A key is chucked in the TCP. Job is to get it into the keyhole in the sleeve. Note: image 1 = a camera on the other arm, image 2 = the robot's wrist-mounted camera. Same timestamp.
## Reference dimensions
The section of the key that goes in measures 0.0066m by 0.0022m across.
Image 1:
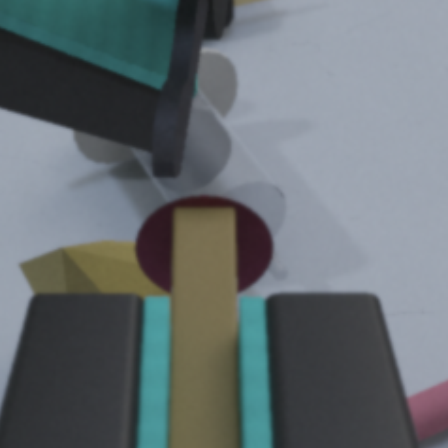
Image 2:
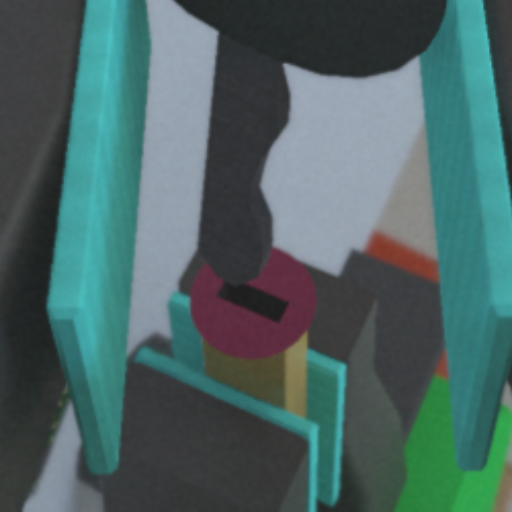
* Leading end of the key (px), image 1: (163, 170)
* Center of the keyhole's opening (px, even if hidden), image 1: (204, 249)
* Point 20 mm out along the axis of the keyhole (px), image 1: (204, 118)
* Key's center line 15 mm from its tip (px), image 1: (180, 74)
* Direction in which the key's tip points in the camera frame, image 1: [-0.11, 0.75, -0.65]
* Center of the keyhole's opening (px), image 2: (252, 299)
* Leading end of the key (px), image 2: (231, 272)
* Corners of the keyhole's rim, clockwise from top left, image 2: (227, 275), (289, 302), (279, 323), (215, 296)
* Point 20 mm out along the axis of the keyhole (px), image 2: (248, 187)
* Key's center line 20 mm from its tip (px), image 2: (249, 134)
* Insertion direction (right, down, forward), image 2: [0.00, 0.71, 0.71]
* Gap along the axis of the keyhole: 11.5 mm
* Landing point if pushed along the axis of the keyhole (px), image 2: (235, 333)
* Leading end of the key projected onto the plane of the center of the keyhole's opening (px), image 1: (160, 249)

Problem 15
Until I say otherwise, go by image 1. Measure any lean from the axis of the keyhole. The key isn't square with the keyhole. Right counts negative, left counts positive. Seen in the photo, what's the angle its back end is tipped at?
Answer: -6°

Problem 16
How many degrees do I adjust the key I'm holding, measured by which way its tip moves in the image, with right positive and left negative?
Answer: 6°

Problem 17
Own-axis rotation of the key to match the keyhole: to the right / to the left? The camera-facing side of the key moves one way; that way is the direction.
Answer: Right

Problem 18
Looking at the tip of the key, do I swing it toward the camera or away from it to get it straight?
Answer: Toward

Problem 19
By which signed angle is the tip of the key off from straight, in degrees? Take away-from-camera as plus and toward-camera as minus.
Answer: +4°
